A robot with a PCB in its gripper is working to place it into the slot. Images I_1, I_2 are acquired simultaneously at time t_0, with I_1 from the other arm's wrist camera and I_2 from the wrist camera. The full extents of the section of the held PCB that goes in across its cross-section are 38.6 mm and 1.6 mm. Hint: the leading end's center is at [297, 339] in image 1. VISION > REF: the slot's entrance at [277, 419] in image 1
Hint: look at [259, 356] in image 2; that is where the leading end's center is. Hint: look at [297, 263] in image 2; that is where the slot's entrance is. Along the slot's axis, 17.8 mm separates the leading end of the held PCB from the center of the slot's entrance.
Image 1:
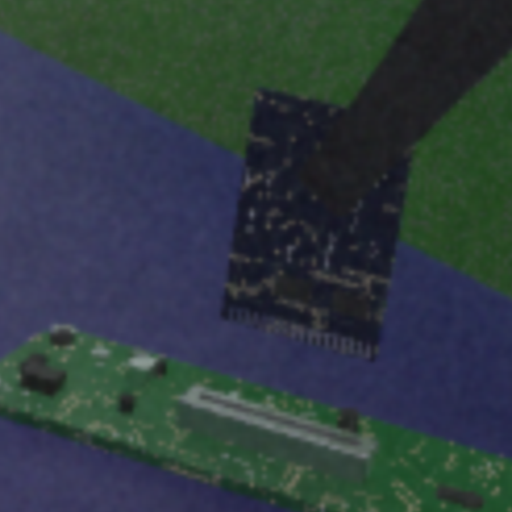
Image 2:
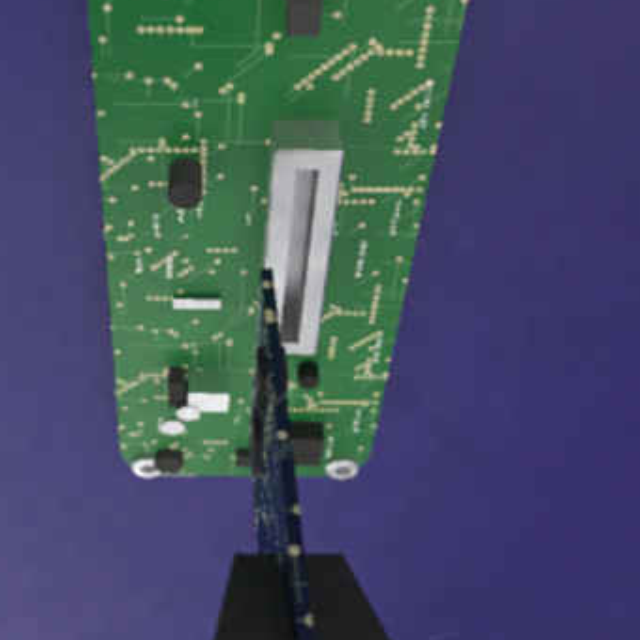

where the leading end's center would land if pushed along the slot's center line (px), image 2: [255, 264]
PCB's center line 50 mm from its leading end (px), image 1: [331, 137]
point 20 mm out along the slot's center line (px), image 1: [291, 339]
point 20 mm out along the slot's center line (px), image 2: [306, 367]
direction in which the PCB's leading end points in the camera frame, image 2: [-0.03, -0.70, 0.72]
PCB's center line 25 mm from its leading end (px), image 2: [274, 513]
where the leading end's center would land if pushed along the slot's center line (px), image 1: [284, 408]
